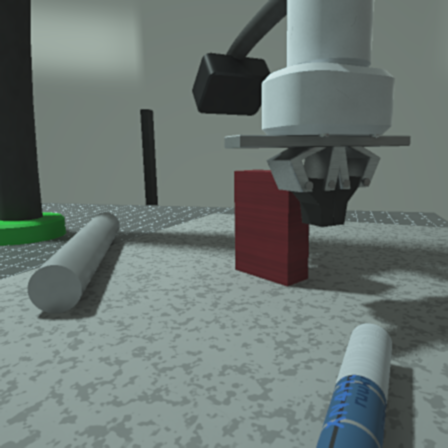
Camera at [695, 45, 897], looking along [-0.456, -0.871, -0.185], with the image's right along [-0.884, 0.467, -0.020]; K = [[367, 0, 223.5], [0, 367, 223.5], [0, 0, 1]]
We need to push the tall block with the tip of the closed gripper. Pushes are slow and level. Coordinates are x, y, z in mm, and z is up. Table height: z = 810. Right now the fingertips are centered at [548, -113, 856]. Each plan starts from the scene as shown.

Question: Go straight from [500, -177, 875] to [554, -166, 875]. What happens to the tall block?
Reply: It starts to tip over.

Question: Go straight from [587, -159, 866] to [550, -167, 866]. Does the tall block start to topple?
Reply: Yes.
